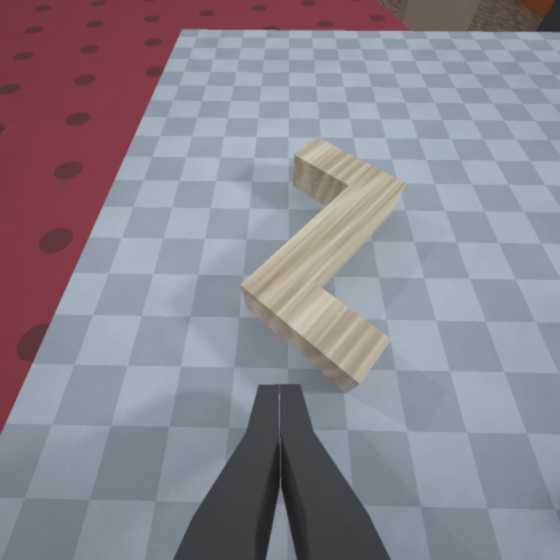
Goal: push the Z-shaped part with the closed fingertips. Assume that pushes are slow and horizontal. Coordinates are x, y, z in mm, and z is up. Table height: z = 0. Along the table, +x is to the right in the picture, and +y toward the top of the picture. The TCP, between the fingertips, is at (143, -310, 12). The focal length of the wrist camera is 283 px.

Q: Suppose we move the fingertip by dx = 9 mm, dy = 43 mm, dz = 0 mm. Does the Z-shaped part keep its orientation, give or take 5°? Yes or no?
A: Yes
